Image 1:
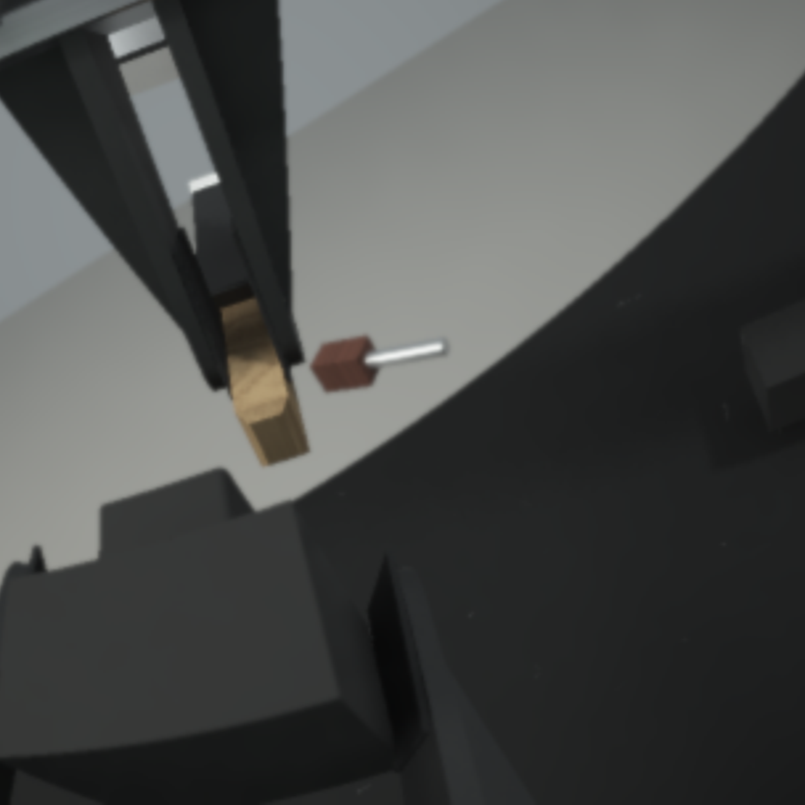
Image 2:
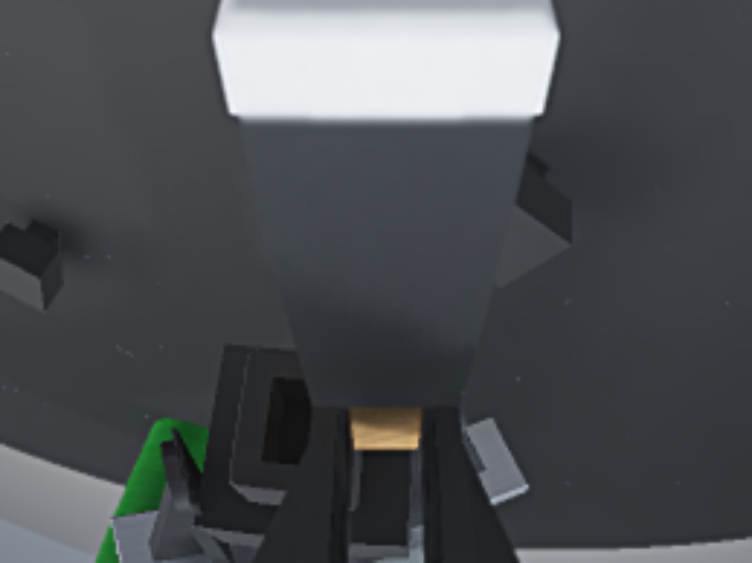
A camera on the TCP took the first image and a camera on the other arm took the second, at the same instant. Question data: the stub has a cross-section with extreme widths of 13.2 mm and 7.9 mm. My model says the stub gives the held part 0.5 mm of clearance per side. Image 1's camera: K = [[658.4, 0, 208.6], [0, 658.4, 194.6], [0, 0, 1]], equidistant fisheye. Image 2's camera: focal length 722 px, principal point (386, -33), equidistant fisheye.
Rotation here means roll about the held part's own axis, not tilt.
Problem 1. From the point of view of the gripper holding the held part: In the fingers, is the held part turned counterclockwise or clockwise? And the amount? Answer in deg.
23° counterclockwise
